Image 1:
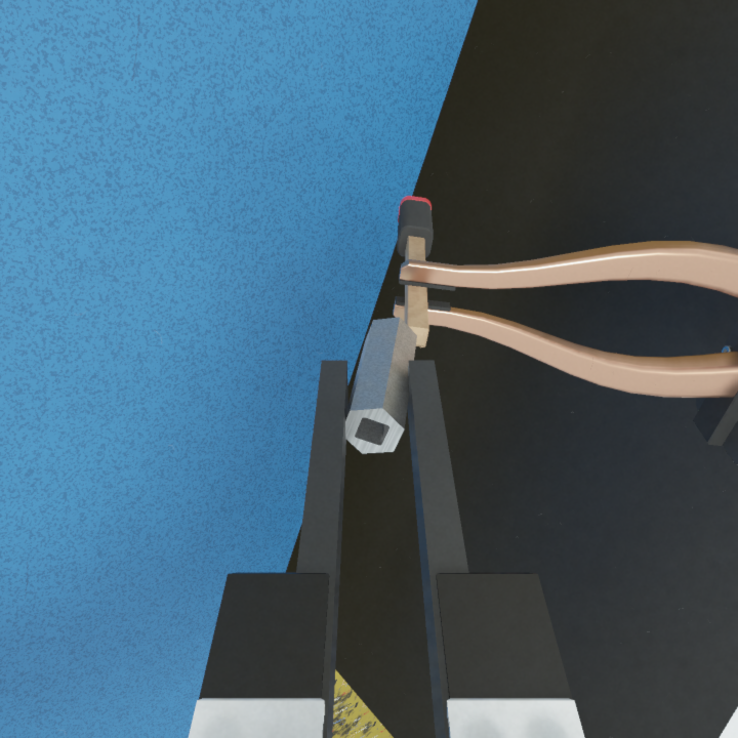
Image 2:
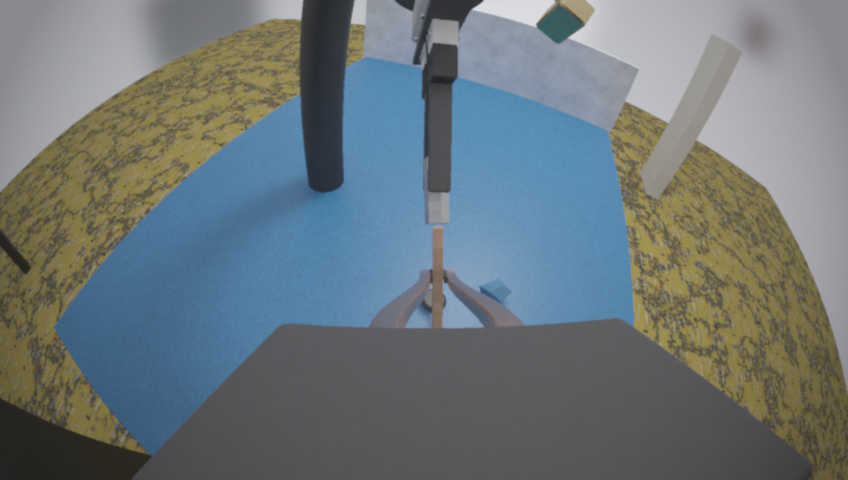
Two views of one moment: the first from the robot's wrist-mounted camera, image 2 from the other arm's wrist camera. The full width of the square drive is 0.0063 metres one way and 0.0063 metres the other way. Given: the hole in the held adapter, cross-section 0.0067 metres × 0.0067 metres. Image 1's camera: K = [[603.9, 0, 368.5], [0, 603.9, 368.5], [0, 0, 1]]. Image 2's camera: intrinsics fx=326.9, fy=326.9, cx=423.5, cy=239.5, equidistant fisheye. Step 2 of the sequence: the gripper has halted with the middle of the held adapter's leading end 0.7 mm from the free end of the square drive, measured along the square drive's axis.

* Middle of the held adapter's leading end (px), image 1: (391, 337)
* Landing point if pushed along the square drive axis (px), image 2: (437, 225)
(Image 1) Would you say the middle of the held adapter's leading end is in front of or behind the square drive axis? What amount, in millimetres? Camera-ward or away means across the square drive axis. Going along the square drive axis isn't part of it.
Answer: 1 mm in front
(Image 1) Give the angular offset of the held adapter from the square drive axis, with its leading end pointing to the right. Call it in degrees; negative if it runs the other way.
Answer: 5
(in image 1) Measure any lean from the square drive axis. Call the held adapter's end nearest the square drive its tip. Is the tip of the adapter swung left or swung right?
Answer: It's swung right.
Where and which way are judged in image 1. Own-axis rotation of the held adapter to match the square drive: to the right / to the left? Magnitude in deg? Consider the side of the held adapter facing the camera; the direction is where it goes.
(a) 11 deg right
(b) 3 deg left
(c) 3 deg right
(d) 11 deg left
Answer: d
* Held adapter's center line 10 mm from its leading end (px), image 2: (436, 207)
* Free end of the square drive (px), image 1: (416, 339)
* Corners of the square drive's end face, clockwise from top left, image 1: (408, 330), (426, 333), (423, 348), (406, 345)
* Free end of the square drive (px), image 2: (437, 226)
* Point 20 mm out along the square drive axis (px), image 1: (417, 380)
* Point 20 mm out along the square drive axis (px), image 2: (438, 191)
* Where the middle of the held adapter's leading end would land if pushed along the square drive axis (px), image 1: (391, 336)
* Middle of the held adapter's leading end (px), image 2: (437, 224)
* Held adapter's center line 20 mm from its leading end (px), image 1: (382, 379)
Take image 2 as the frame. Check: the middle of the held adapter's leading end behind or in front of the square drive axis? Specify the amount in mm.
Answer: 7 mm behind
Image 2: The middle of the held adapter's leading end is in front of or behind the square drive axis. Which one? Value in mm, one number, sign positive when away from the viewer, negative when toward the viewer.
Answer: 7
